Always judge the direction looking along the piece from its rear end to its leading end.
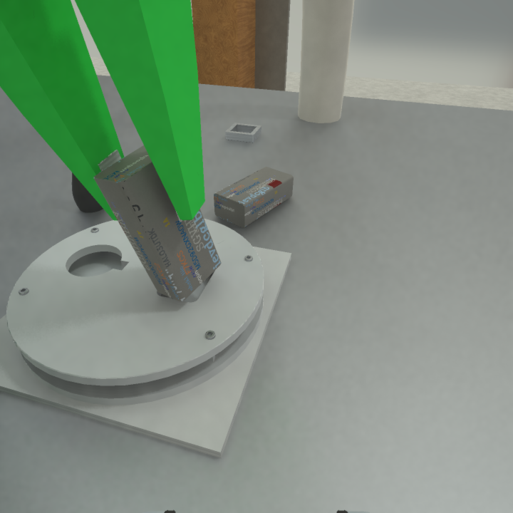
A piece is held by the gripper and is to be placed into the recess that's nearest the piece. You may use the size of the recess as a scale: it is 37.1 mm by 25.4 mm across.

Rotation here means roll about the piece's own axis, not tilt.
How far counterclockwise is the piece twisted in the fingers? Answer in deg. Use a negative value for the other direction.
-21
